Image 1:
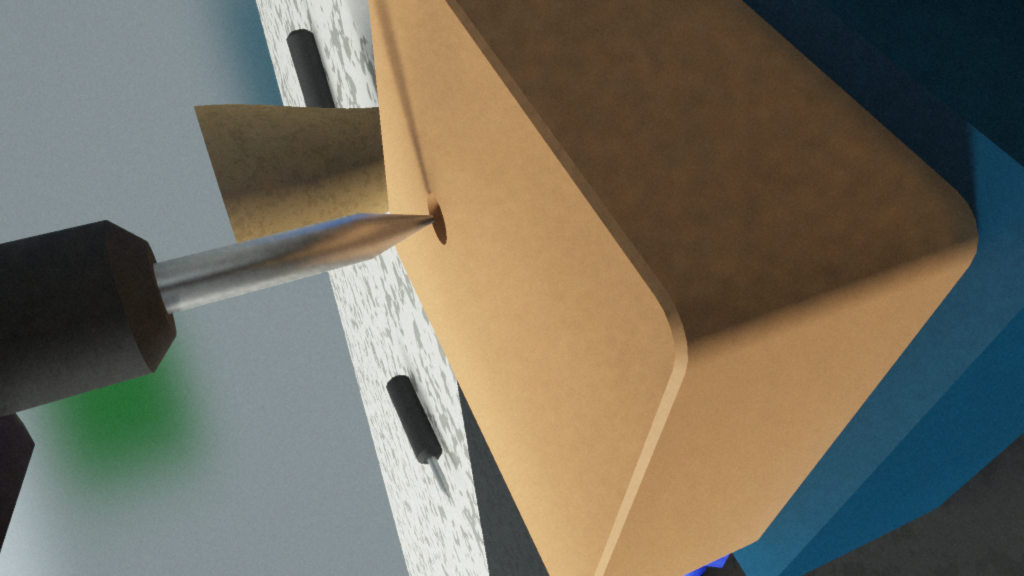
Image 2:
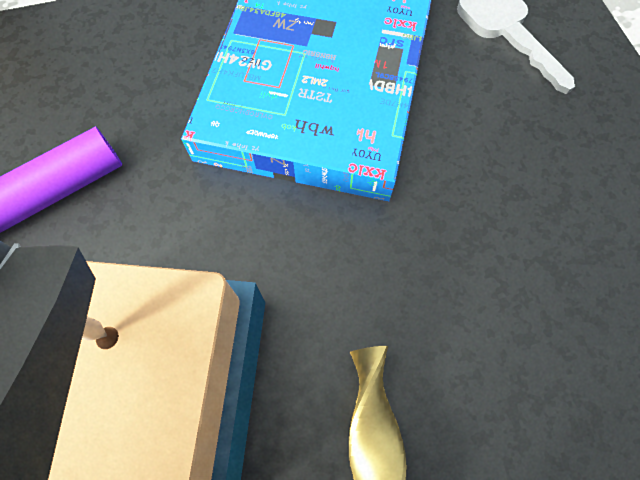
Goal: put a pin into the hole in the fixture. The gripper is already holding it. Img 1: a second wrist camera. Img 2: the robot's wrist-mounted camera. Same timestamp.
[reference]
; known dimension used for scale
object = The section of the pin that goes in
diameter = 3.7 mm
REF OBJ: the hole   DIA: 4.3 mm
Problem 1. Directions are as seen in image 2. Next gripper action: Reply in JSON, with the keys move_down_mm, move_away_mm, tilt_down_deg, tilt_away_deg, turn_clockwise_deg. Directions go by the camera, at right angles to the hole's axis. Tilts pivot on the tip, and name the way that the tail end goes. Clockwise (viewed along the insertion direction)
{"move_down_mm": 0.3, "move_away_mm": -0.5, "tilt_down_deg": 0, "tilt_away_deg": 2, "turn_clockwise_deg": 0}
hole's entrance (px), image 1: (436, 218)
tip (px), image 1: (433, 218)
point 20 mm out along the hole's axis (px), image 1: (170, 292)
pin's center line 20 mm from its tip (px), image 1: (166, 287)
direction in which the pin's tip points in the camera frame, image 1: [0.91, -0.27, 0.32]
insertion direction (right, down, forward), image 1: [0.91, -0.29, 0.30]
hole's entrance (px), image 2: (107, 337)
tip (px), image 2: (105, 335)
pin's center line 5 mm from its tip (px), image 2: (93, 330)
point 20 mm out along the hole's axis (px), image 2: (45, 315)
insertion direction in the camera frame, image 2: [0.01, 0.37, 0.93]
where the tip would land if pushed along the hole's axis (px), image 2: (105, 335)
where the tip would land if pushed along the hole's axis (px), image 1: (434, 218)
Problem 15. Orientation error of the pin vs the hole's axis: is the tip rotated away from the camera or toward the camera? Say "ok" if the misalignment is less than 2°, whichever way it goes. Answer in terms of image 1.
ok
